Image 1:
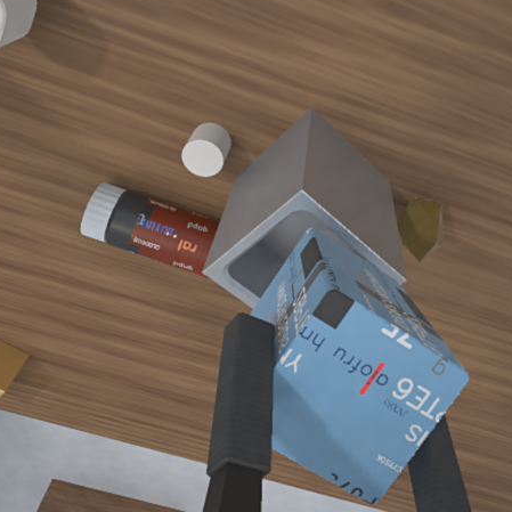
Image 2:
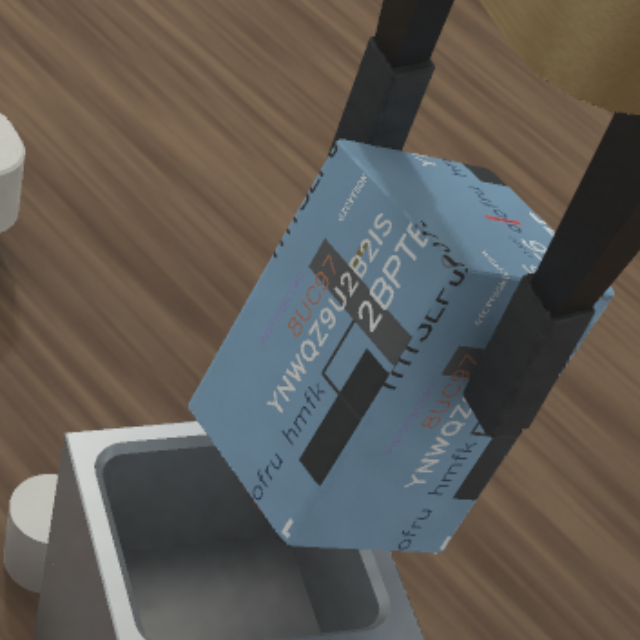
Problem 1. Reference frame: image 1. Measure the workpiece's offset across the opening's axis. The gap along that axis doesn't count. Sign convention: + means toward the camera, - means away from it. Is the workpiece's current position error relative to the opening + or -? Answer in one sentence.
The error is +.
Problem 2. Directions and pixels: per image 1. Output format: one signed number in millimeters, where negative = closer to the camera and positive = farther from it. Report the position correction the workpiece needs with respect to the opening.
6.5
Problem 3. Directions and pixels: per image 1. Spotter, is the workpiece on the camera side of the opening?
Yes
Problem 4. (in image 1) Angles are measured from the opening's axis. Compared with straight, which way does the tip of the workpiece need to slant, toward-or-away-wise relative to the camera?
Toward the camera
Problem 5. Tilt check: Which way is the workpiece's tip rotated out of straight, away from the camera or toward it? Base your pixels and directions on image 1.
The tip is rotated 24° away from the camera.
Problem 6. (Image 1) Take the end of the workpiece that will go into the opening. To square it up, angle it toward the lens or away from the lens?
Toward the lens
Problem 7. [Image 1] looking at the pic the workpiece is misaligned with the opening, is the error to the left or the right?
to the right
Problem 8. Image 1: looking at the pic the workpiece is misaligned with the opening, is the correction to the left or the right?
to the left
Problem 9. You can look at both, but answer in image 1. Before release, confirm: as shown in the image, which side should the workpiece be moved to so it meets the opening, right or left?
Left
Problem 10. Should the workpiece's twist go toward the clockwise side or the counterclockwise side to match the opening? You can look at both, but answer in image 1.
clockwise
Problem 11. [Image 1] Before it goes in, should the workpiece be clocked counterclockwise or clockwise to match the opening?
clockwise
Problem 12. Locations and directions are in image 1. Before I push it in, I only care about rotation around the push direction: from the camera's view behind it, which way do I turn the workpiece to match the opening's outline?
Clockwise
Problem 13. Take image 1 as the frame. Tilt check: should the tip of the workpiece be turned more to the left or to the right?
right
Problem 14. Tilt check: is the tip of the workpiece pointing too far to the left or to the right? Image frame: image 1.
left
